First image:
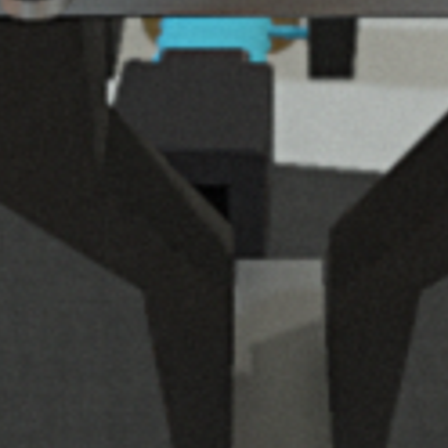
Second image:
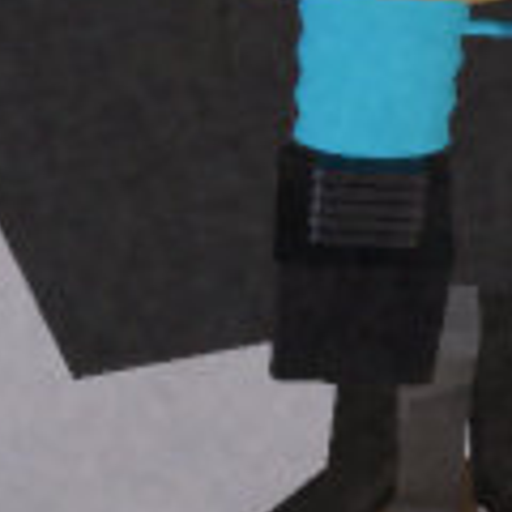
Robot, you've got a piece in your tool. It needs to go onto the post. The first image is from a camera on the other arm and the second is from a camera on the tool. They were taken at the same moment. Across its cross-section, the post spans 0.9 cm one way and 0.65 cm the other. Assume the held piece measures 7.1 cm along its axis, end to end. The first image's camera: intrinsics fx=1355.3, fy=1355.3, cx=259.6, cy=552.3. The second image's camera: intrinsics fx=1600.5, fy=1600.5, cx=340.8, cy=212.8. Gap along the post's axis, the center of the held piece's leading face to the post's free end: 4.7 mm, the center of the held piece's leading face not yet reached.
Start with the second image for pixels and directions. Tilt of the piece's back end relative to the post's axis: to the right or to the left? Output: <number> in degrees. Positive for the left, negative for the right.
-3
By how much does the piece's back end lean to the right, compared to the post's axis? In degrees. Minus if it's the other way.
+3
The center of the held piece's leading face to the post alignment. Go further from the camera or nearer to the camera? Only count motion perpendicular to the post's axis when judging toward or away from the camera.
Further
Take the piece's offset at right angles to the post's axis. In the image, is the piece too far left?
Yes
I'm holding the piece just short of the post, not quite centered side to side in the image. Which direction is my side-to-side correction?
Rightward.
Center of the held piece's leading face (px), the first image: [184, 214]
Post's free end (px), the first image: [278, 285]
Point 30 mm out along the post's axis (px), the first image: [276, 147]
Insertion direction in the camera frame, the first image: [0.00, 0.71, -0.71]
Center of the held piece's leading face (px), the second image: [352, 327]
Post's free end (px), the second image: [440, 308]
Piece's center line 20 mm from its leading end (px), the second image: [363, 213]
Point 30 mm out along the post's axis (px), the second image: [455, 139]
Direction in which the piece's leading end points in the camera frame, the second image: [-0.05, 0.62, 0.78]
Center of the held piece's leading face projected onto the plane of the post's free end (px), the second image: [351, 350]
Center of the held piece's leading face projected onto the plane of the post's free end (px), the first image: [182, 238]
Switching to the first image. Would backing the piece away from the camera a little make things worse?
No
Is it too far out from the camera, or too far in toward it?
Too far in toward the camera, 5 mm.
